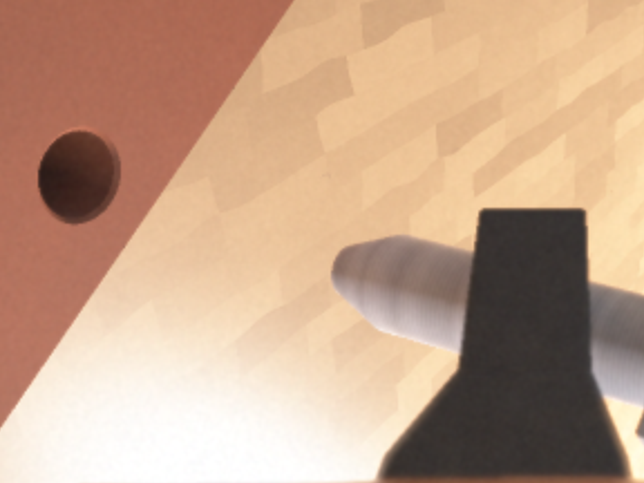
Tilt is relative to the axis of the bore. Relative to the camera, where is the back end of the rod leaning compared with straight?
Toward the camera
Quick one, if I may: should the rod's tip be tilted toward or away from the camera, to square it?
Toward
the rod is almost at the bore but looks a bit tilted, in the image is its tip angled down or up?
its tip is angled down.
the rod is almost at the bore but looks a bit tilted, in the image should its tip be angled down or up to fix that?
its tip should be angled up.
